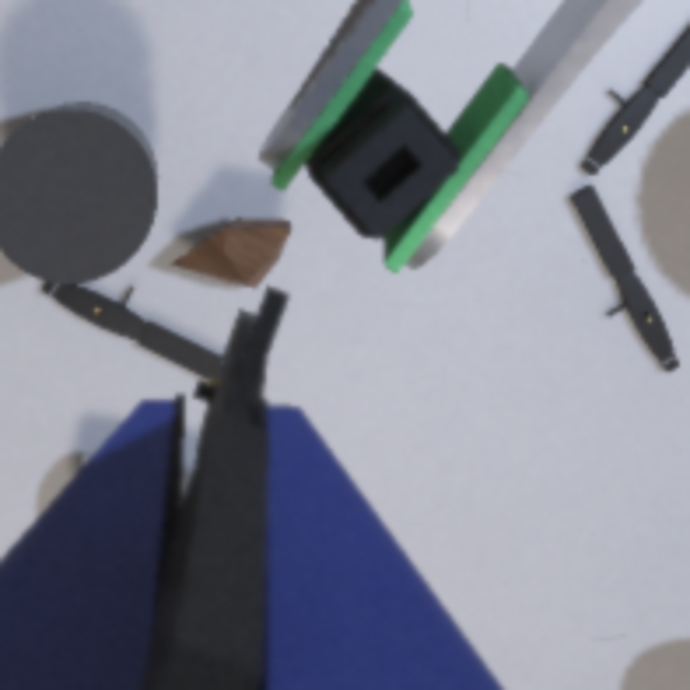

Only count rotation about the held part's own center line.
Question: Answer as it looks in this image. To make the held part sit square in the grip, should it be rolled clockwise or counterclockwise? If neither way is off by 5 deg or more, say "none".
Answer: Counterclockwise

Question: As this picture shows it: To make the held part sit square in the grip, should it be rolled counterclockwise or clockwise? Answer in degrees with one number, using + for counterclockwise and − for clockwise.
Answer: 17

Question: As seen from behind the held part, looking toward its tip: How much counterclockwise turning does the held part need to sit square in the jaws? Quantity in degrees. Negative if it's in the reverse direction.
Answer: 17

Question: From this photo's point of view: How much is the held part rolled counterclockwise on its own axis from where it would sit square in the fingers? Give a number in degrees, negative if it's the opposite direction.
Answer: -17
